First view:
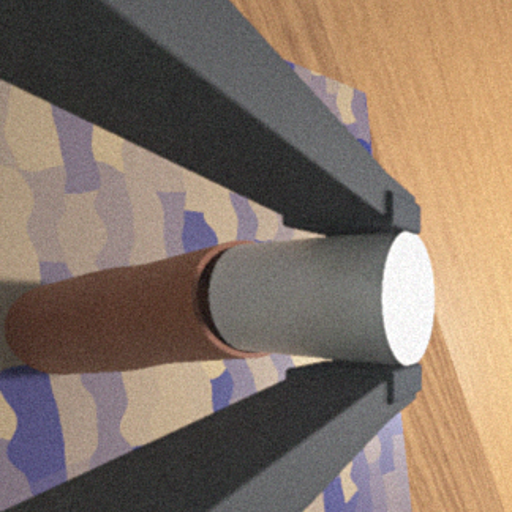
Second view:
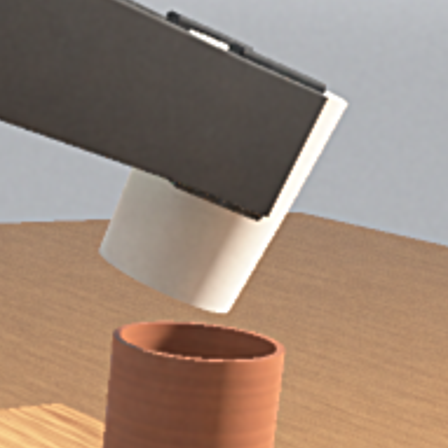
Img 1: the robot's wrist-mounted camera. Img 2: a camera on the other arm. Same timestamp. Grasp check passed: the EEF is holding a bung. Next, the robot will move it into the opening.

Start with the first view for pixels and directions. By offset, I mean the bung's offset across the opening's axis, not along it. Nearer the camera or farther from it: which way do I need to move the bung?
Farther from it.

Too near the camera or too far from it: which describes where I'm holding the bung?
Too near the camera.

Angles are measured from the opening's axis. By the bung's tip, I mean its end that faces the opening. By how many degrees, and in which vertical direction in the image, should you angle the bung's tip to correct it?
8° down

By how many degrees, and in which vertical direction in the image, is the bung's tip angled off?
8° up

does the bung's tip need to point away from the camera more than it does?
yes
